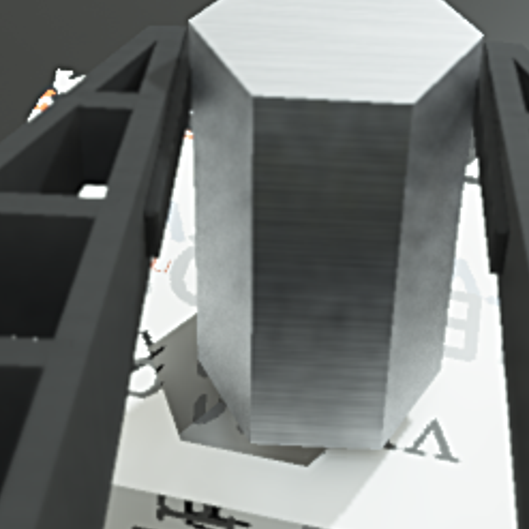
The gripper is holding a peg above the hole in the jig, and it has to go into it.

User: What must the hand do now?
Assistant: Swing the peg's tail end 5 deg to the right, pivoting on its leading end. Turn it 7 deg clockwise, as seen from its tail end. Shift the peg 7 mm to the left. Then push it straight in.
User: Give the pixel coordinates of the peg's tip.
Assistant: (319, 364)
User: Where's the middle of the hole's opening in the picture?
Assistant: (266, 371)
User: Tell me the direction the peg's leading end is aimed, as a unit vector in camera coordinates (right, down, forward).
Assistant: [-0.04, 0.82, 0.58]
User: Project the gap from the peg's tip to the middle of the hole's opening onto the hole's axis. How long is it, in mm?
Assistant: 3 mm
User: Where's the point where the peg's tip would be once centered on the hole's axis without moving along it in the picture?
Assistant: (268, 355)
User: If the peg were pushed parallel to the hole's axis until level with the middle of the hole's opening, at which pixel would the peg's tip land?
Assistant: (317, 380)
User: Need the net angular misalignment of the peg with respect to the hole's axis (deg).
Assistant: 5 deg
